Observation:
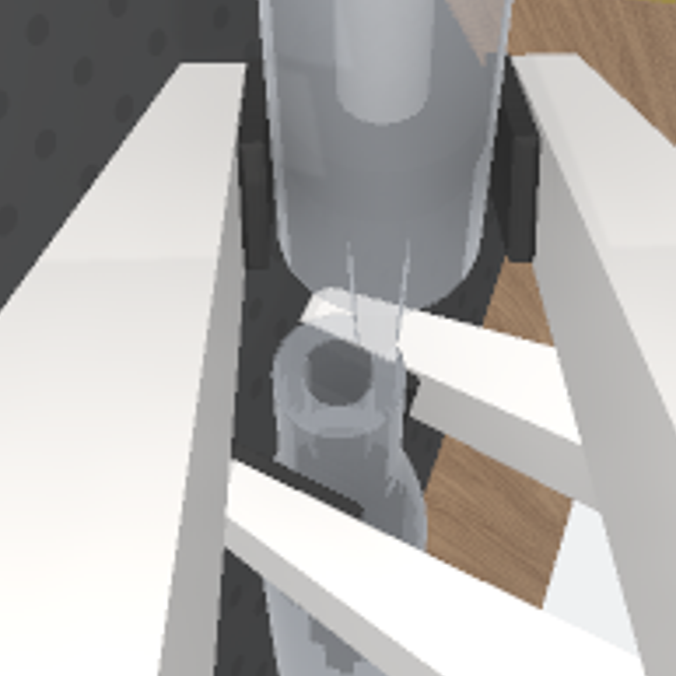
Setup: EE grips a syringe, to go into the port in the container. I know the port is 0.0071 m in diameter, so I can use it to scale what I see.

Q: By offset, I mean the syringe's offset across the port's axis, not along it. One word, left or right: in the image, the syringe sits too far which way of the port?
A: right
